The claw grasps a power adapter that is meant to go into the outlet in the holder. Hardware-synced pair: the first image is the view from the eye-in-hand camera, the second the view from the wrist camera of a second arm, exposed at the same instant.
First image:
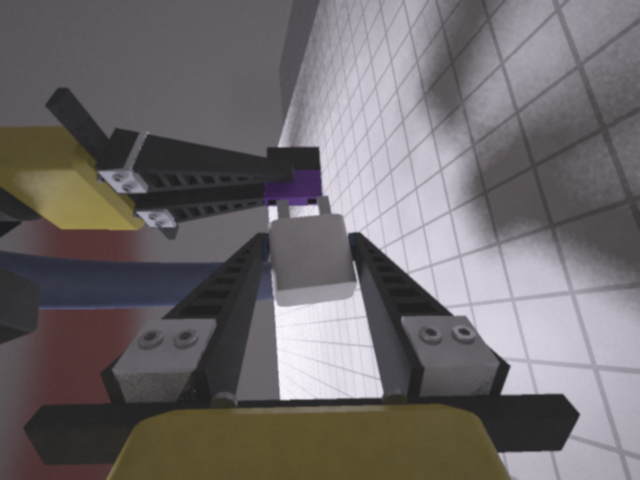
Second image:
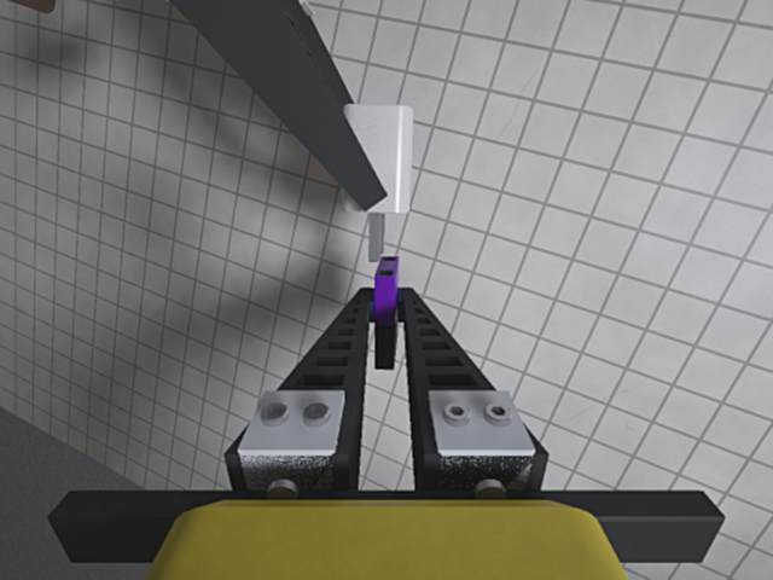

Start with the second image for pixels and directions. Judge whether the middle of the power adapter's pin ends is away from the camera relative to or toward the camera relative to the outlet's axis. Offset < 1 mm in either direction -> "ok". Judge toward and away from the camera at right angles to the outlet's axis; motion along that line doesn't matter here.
away
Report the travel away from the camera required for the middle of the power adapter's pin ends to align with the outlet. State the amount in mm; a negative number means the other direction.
-5.1
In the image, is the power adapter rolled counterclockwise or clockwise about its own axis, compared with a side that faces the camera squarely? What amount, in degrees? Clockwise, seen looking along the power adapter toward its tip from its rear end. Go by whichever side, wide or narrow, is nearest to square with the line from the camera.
clockwise, 5°
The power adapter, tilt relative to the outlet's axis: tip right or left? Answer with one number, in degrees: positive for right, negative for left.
-2
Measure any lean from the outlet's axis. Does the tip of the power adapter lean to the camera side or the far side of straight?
It leans to the camera side, by 5°.
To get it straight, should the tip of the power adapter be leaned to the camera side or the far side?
Lean it 5° to the far side.
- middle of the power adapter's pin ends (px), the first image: (302, 199)
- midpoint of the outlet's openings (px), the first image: (294, 201)
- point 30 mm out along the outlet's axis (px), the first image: (294, 248)
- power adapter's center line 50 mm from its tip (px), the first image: (314, 285)
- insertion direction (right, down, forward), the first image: [-0.05, -0.86, 0.50]
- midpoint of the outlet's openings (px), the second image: (387, 265)
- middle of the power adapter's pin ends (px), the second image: (377, 256)
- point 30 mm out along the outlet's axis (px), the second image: (388, 189)
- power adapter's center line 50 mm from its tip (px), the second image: (380, 129)
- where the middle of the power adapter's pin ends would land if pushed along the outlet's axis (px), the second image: (377, 262)
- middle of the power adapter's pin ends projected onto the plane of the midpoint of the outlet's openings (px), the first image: (302, 196)
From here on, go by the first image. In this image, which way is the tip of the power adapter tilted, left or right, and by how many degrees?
Left, 5 degrees
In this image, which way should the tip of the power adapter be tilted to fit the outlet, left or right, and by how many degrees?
Right, 5 degrees
